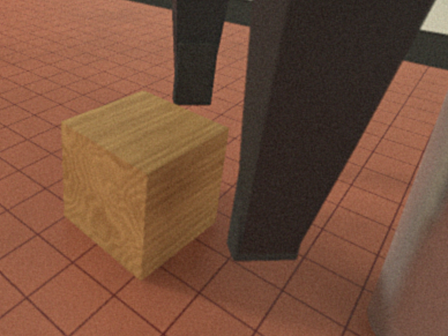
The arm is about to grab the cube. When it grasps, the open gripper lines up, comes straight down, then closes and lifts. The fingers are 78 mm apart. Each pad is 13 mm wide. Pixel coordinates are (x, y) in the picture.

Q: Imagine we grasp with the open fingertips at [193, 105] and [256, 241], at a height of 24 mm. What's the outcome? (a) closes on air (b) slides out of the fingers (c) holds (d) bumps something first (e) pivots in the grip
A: b
